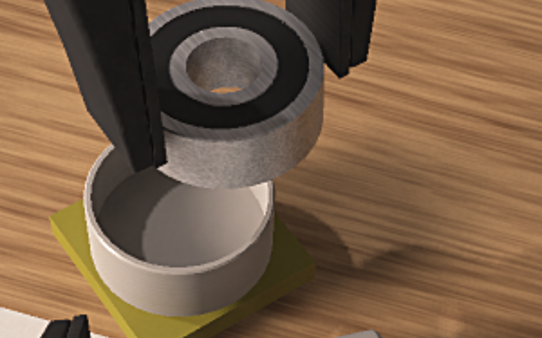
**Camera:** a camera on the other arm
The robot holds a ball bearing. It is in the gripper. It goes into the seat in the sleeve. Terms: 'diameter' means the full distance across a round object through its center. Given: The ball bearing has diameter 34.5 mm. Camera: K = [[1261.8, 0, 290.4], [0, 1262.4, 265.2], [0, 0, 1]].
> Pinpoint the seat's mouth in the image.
[179, 193]
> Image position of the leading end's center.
[227, 114]
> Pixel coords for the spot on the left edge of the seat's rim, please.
[90, 194]
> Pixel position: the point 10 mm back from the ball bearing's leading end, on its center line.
[224, 74]
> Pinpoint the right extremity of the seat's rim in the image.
[268, 191]
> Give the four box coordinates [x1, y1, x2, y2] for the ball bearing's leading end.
[131, 45, 323, 189]
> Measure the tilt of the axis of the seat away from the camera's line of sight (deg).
36°
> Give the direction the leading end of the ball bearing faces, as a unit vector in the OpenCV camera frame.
[0.01, 0.58, 0.82]
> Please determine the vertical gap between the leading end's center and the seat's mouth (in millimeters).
28 mm
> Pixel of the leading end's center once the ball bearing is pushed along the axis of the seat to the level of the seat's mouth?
[226, 205]
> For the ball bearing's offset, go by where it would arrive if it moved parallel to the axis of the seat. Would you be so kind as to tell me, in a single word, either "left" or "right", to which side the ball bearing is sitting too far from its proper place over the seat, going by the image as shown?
right
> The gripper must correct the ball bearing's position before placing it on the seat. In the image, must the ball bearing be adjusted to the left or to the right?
To the left
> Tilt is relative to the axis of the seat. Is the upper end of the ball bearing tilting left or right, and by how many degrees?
Left, 3 degrees
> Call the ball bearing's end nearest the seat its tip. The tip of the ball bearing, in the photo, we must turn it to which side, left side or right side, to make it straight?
left
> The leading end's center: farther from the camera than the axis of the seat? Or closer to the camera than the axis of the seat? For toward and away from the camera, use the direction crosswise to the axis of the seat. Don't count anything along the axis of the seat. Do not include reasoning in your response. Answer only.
closer
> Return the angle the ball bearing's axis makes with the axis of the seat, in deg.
4°
